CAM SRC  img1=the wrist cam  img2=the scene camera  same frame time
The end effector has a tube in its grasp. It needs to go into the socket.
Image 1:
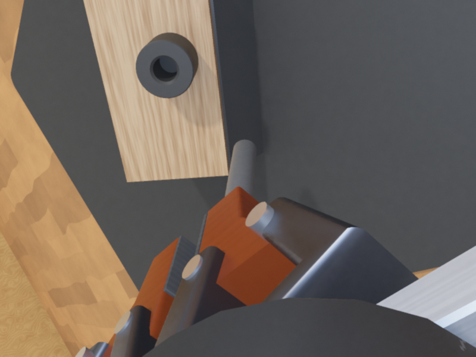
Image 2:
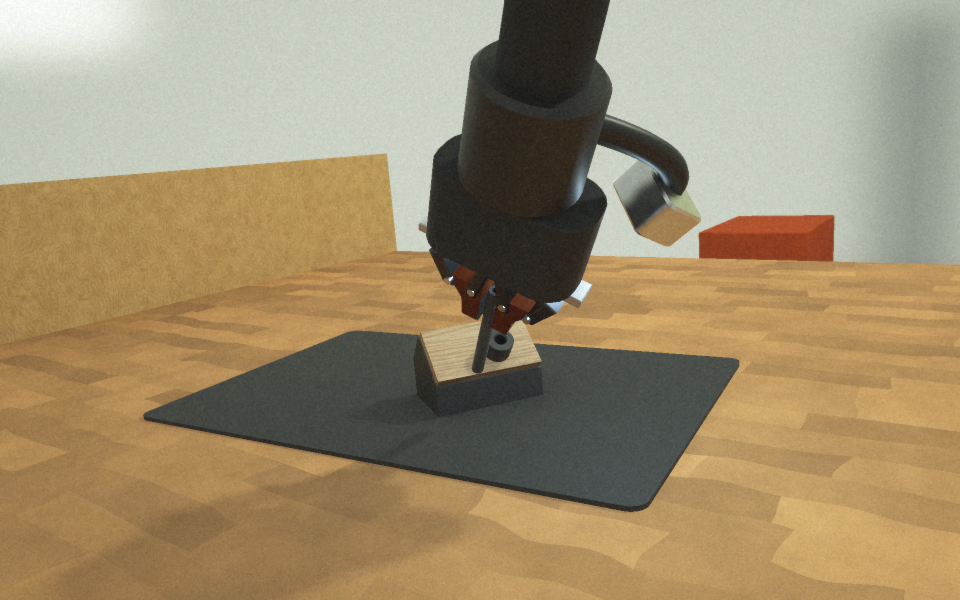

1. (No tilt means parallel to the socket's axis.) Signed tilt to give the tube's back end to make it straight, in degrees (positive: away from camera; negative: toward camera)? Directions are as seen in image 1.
-3°
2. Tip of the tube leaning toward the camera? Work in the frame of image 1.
Yes
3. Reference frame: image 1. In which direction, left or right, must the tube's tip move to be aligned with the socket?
left
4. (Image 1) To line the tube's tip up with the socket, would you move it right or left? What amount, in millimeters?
32.5 mm left
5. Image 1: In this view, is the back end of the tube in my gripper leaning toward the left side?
Yes
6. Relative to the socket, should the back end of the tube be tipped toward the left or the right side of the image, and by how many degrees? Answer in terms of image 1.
Toward the right side, 2 degrees
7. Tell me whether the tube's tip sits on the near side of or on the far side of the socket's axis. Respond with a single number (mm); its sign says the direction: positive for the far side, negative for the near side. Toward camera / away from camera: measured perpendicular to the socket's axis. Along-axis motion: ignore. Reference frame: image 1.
15.2
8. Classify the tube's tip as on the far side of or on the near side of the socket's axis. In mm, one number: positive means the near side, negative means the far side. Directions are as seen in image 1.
-15.2
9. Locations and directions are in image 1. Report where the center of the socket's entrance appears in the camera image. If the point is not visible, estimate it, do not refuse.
x=164, y=70
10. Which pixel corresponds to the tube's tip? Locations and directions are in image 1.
x=245, y=150
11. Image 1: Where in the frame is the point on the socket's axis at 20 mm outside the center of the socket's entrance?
x=151, y=88
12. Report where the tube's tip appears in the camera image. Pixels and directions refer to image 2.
x=477, y=368
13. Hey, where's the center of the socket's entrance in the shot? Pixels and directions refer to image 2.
x=500, y=339
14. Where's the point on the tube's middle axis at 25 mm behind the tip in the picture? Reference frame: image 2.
x=482, y=344
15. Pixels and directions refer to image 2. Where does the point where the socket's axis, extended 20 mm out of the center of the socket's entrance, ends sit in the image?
x=506, y=321
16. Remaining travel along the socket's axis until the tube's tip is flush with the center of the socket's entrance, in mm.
8.4 mm
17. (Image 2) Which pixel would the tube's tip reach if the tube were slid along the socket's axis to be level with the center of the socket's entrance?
x=475, y=375
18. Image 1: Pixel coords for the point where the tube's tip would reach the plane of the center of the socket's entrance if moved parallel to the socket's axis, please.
x=245, y=140
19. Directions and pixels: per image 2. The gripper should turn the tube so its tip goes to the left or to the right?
So the tip goes to the left.
